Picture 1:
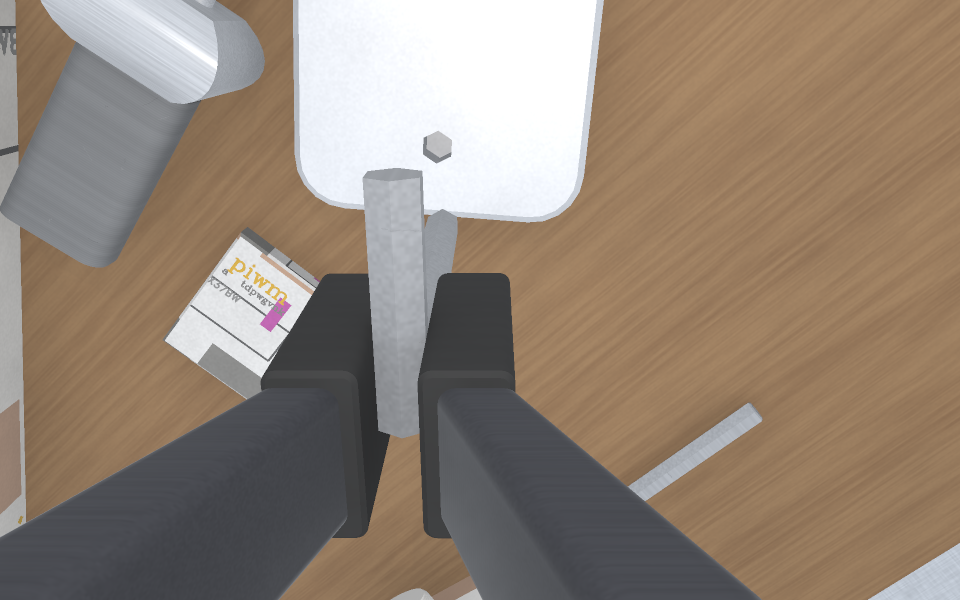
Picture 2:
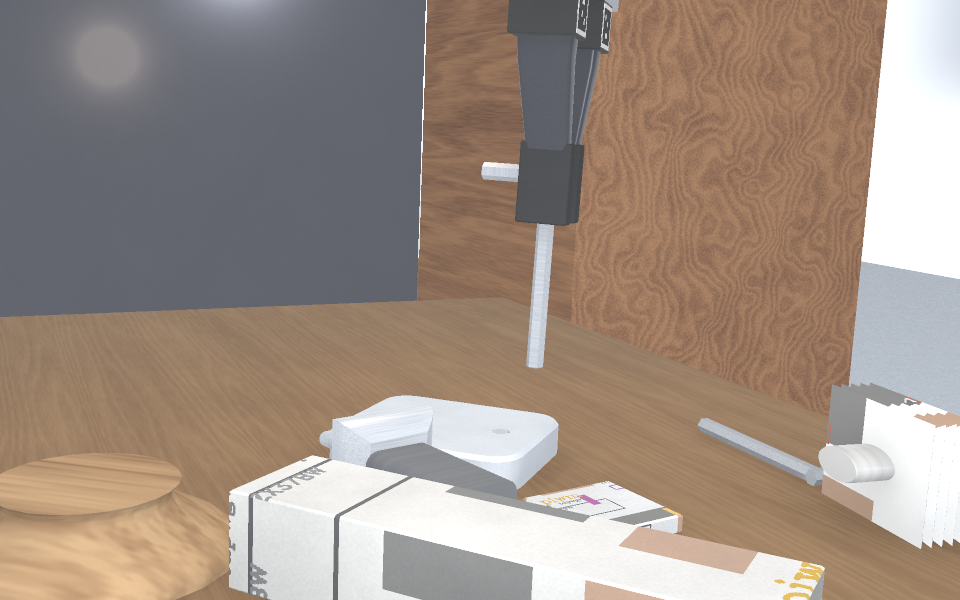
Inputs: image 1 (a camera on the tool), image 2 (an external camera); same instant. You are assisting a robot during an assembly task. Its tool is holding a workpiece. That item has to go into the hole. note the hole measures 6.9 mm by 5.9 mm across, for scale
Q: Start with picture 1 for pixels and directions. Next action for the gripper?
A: Twist the workpiece 4° clockwise, as seen from its rear end. Move the workpiece 3.1 mm to the left and 10.3 mm toward the top of the picture. Then push it straight in.
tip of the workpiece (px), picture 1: [443, 224]
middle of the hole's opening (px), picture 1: [437, 147]
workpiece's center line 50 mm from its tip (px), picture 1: [418, 332]
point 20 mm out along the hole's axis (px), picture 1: [427, 164]
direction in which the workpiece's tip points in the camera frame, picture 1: [0.02, -0.36, 0.93]
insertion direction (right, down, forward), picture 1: [0.04, -0.34, 0.94]
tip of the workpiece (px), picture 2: [534, 366]
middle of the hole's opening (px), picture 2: [501, 431]
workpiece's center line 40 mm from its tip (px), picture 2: [543, 254]
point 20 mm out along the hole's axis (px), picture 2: [503, 376]
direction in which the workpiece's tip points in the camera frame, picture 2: [-0.07, 0.99, 0.15]
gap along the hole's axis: 24.0 mm
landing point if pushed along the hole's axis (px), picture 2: [531, 432]
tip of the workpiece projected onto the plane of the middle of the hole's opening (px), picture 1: [453, 196]
